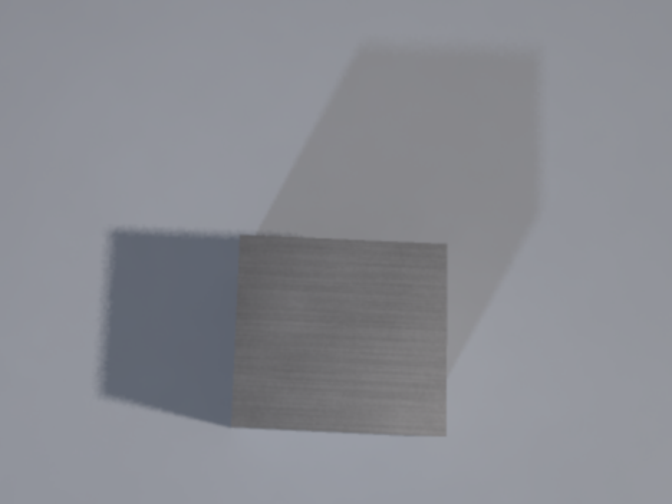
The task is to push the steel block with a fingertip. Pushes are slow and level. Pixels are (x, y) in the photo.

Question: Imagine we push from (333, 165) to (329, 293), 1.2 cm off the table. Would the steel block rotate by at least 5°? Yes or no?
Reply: No
